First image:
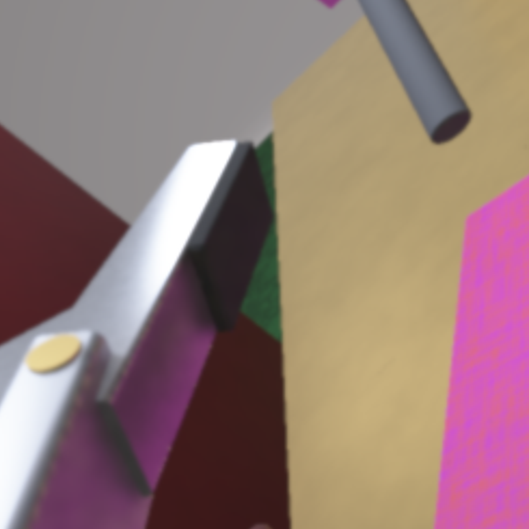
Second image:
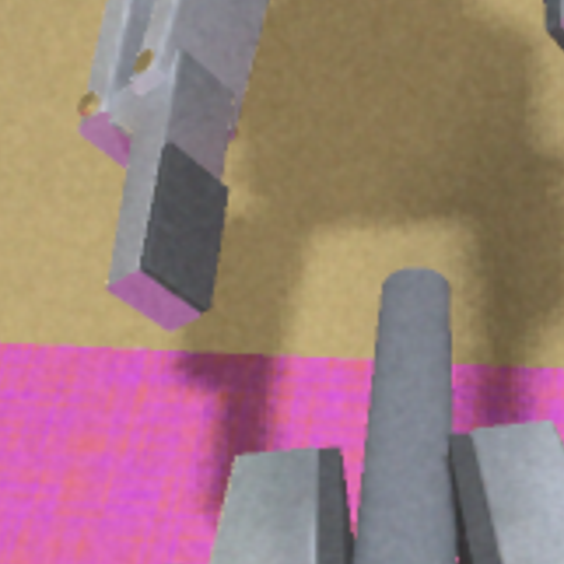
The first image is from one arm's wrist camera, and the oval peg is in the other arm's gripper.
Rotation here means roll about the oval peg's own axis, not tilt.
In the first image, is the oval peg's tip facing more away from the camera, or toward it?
Toward
